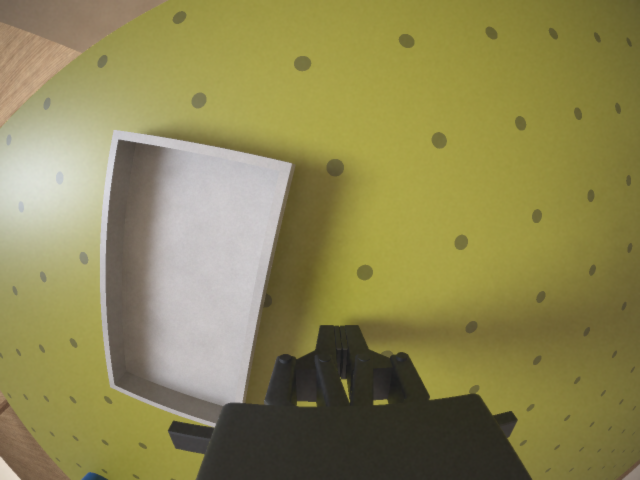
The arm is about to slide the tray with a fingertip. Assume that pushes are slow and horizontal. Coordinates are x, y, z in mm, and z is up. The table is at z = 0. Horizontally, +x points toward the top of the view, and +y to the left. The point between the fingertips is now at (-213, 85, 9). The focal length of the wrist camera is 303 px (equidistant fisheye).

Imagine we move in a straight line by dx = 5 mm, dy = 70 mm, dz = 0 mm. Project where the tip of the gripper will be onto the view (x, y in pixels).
(200, 326)

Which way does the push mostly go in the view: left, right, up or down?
left

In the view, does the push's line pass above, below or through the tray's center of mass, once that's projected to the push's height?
Below it

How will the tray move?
It slides, and turns clockwise by about 10° (seen from above).
